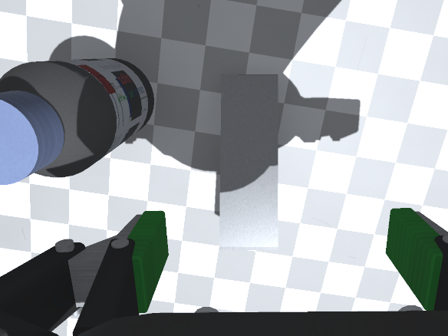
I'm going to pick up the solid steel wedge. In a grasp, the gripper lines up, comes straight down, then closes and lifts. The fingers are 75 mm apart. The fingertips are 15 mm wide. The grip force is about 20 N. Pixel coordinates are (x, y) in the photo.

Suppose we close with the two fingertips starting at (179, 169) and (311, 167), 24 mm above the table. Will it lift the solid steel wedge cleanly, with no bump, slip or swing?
Yes
